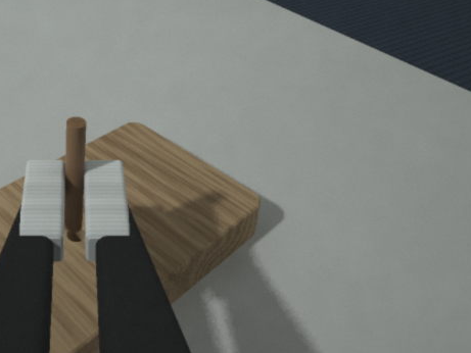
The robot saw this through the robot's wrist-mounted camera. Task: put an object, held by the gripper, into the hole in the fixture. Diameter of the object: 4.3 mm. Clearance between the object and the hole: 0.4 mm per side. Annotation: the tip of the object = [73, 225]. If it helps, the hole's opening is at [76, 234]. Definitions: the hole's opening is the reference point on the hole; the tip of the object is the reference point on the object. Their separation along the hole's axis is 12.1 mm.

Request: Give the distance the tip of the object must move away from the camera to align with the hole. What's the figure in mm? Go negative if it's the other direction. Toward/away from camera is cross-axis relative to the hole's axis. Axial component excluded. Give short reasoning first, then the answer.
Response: Tip at [73, 225], hole at [76, 234]
Gap along the axis ≈ 12.1 mm
Pushed straight in, it lands at [73, 262]
Its miss has a component of 28.0 px closer to the camera
Scale that way ≈ 3.05 px/mm
Offset = 28.0 / 3.05 = 9.2 mm
So: +9.2
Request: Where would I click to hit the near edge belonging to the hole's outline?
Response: [76, 241]
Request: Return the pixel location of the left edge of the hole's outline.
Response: [66, 234]
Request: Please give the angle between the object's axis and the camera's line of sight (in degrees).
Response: 45°
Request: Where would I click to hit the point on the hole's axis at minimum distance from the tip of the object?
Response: [76, 199]
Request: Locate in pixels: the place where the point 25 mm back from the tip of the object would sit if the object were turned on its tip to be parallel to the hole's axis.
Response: [73, 139]
